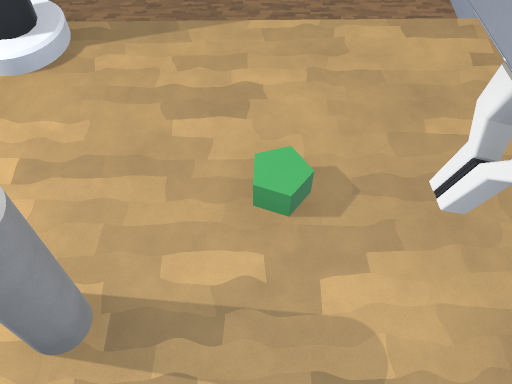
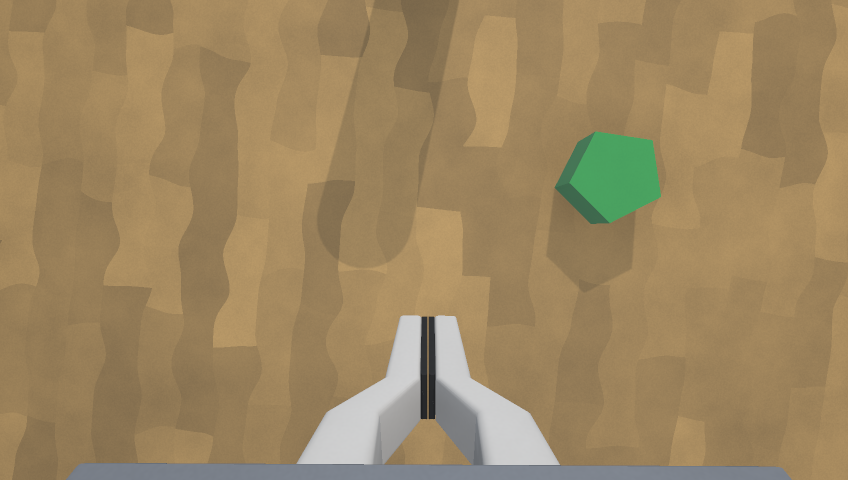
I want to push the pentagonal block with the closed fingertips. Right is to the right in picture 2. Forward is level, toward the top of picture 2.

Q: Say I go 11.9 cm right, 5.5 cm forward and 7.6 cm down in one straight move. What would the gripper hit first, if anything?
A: Nothing
